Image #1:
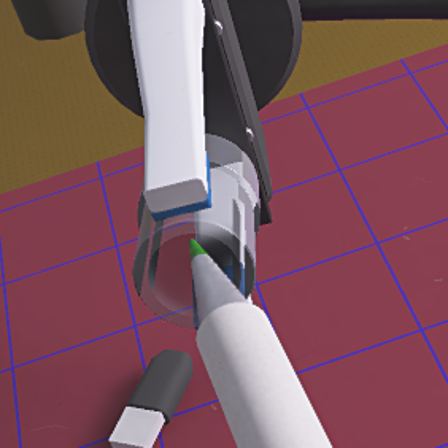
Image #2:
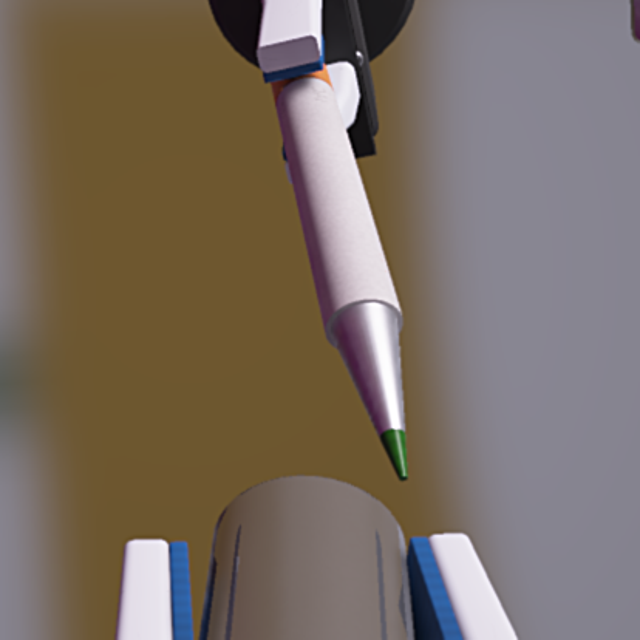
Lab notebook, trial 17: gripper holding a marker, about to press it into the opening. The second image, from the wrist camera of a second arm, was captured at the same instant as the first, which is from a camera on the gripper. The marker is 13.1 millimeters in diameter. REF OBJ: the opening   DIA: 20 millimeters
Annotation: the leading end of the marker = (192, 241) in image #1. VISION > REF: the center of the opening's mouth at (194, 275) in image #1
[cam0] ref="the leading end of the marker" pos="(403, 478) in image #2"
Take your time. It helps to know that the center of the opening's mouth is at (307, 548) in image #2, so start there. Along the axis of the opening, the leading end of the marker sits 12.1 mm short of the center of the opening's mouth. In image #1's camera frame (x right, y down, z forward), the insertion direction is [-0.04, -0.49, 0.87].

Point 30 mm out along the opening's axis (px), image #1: (189, 348)
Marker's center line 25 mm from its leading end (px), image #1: (224, 314)
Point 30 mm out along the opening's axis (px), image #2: (311, 416)
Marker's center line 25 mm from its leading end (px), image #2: (370, 352)
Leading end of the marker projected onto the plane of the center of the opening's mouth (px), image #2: (409, 537)
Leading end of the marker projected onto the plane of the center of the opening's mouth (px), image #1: (194, 216)
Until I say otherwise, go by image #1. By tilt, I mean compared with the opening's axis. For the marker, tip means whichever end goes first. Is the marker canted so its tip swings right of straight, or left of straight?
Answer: Left
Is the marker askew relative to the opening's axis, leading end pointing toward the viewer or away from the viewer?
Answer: Toward
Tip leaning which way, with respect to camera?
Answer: Toward the camera.
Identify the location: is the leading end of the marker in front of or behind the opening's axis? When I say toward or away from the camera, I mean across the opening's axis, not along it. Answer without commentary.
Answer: In front
